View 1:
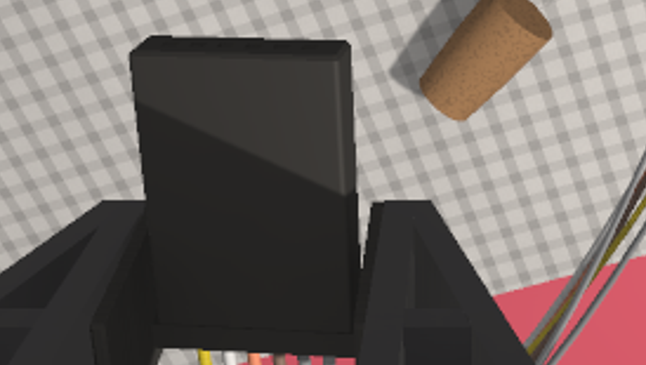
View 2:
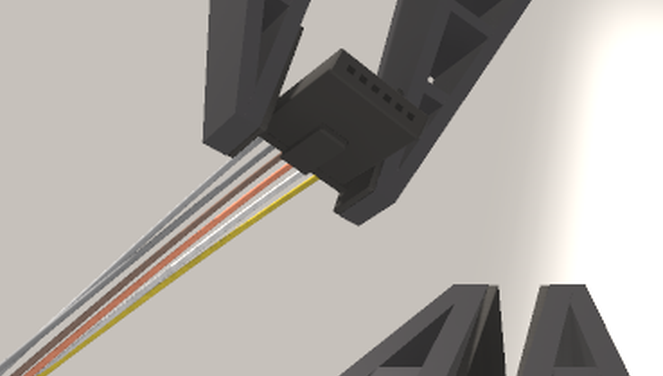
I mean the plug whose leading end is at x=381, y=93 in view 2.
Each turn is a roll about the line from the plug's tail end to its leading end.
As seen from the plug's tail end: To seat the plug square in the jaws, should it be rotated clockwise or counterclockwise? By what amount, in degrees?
Clockwise, 7°

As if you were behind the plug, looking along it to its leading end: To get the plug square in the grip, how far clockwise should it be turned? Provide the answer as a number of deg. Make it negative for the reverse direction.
7

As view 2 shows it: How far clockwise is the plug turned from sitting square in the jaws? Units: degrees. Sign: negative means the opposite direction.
7

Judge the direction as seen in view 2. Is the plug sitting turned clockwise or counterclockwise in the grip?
Clockwise
